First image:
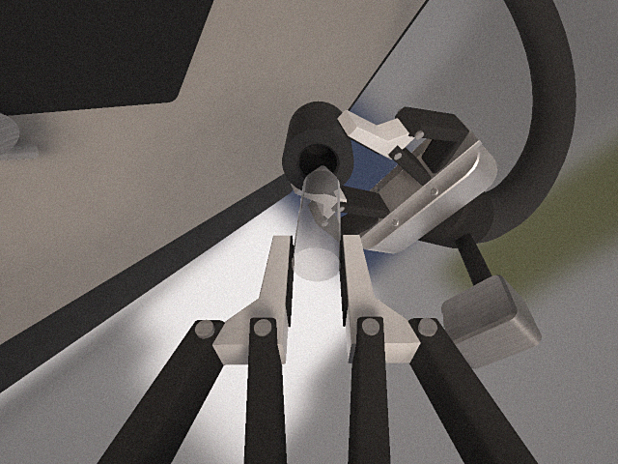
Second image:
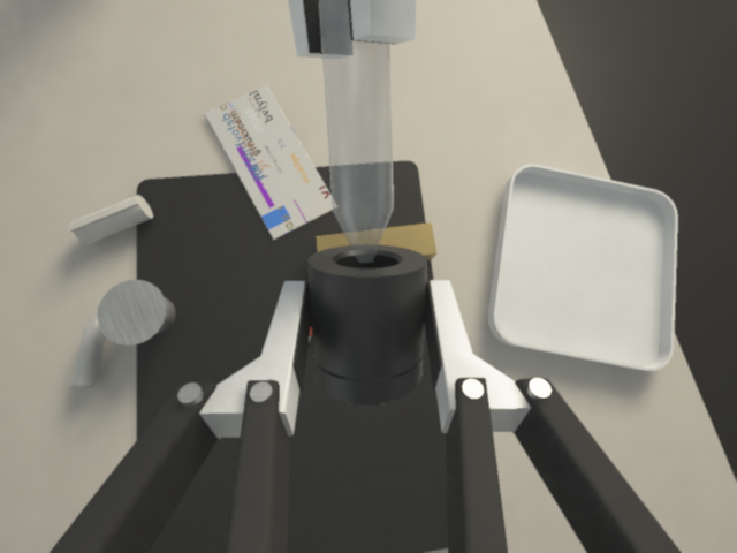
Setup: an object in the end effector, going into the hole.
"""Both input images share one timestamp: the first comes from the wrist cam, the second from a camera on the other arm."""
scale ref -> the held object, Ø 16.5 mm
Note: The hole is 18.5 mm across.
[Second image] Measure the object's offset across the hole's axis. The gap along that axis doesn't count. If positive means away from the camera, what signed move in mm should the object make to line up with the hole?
+3.5 mm
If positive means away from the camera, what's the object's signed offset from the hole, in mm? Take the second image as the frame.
-3.5 mm
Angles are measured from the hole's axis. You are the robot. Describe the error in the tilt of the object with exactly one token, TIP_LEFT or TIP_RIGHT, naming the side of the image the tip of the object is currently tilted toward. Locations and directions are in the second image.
TIP_RIGHT
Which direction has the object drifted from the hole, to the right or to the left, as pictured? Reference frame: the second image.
It has drifted to the left.
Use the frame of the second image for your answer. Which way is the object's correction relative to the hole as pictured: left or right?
Right
